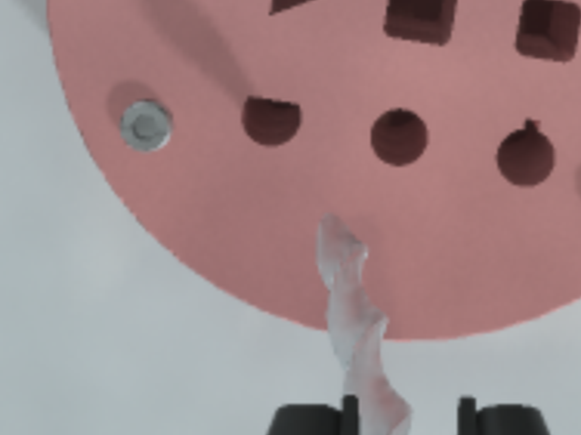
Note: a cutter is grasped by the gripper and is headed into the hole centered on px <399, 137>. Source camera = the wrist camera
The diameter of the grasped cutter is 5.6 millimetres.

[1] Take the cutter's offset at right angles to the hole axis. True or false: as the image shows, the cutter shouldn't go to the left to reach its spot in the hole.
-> True
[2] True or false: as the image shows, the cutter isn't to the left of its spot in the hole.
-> False
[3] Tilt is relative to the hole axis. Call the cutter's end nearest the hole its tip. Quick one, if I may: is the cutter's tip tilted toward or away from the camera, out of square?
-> Toward
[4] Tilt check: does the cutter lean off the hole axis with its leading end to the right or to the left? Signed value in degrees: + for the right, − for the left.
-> -7
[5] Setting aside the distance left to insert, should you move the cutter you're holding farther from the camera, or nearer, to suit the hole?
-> Nearer
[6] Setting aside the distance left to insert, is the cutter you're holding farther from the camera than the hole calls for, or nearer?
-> Farther
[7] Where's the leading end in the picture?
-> (338, 233)
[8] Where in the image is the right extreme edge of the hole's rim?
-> (428, 137)
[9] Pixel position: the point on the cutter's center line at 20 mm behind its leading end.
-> (359, 331)
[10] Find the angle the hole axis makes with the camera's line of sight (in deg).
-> 15
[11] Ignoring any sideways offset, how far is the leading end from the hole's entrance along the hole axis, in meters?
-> Hard to tell from nearly end-on: about 0.0060 to 0.0190 m. A look from the side would help.
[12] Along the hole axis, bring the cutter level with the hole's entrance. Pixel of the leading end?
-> (341, 206)
